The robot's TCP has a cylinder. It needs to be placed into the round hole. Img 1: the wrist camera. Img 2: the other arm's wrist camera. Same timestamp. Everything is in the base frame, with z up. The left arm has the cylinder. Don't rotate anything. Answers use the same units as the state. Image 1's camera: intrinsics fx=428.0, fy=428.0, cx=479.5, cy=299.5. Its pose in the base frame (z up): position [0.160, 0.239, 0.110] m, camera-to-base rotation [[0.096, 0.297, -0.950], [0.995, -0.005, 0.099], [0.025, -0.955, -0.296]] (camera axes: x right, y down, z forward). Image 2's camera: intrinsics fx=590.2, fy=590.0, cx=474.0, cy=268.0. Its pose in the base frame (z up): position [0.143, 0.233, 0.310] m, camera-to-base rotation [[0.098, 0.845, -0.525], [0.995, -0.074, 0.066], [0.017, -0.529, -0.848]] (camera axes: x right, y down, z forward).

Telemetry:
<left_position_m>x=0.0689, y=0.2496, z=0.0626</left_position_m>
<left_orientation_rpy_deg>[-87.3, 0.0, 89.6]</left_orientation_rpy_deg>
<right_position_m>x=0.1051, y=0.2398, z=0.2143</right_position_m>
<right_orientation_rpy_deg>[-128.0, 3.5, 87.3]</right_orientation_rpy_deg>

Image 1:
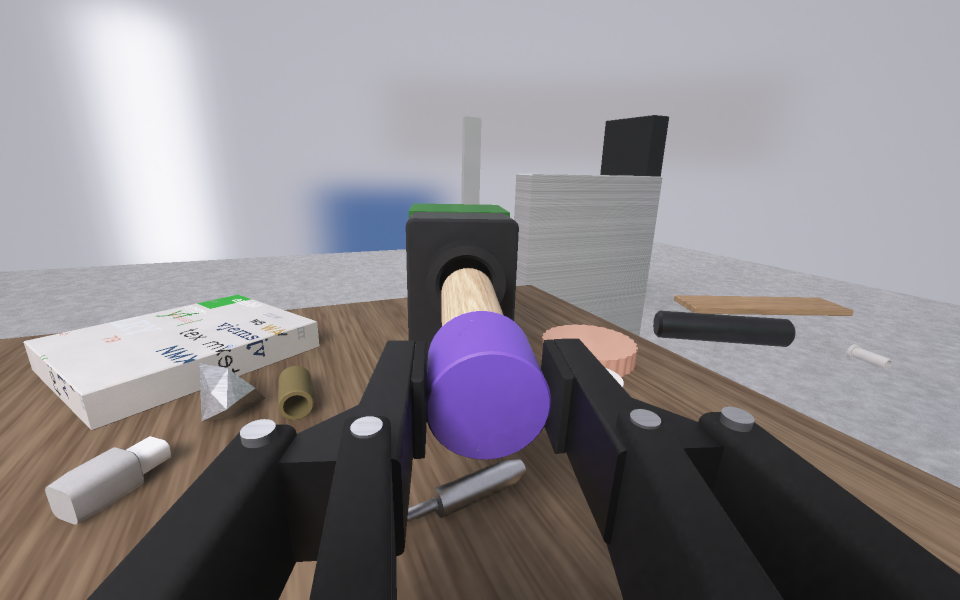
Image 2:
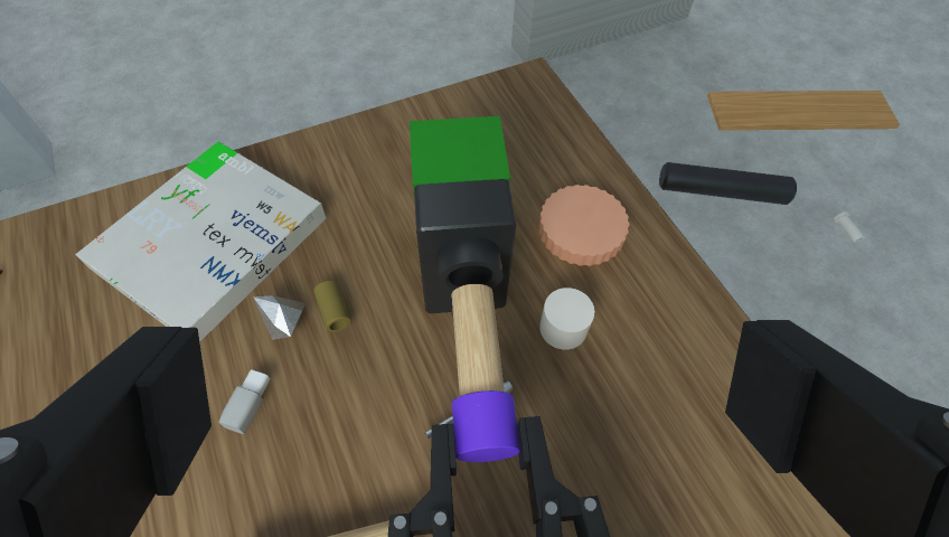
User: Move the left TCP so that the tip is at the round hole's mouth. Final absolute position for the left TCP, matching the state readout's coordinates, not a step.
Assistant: x=0.0614, y=0.2496, z=0.0637

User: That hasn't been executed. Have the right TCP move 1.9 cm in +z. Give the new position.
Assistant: x=0.1051, y=0.2398, z=0.2333
